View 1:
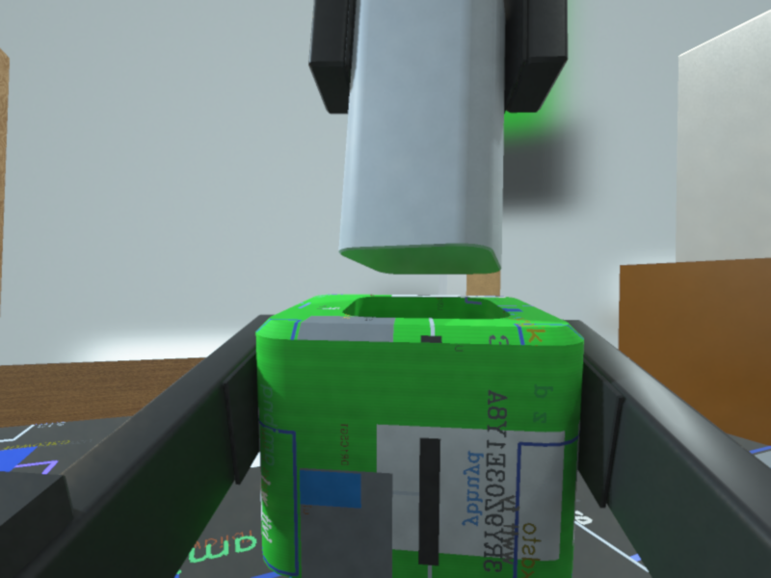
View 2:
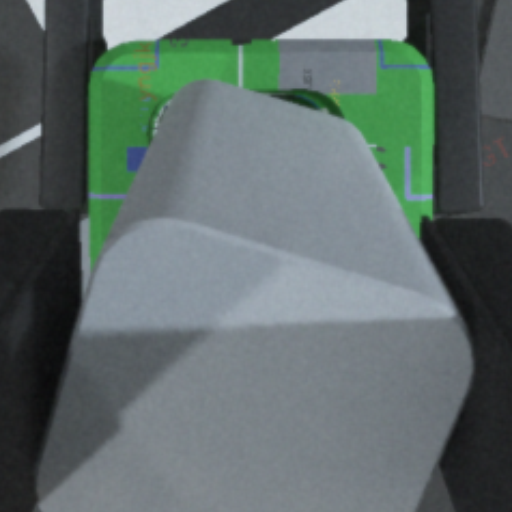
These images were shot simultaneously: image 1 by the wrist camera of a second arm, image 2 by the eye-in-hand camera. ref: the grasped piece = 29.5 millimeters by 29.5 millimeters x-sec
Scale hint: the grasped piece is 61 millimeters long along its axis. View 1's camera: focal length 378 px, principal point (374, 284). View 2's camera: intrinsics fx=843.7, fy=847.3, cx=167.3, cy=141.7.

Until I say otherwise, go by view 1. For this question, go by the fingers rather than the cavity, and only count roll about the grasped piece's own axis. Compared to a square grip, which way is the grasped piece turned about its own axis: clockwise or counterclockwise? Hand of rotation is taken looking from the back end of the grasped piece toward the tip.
Clockwise

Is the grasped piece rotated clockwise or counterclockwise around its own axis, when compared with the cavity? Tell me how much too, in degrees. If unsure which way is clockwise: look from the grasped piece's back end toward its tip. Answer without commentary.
Clockwise, 17 degrees

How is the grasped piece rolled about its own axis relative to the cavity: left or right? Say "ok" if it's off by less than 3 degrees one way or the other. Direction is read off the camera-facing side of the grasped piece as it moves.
Left

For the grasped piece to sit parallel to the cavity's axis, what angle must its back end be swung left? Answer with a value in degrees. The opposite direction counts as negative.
2

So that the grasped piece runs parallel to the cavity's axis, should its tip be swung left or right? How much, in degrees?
Right, 2 degrees

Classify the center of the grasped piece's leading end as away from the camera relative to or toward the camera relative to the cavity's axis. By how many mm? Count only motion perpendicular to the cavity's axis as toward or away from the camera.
Toward, 0.1 mm

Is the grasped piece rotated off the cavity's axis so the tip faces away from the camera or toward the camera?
Toward
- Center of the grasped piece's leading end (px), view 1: (424, 263)
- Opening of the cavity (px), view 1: (423, 305)
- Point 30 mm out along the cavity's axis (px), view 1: (424, 160)
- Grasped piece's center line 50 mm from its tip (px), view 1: (433, 46)
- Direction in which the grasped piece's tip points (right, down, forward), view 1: [-0.06, 0.99, -0.13]
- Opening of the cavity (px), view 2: (246, 189)
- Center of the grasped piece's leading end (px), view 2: (247, 193)
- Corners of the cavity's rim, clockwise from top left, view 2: (146, 89), (347, 88), (346, 290), (147, 287)
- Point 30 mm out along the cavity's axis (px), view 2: (254, 208)
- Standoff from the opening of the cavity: 8.9 mm
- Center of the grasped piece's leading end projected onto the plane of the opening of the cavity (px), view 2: (245, 188)
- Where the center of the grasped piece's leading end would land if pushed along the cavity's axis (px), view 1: (423, 305)
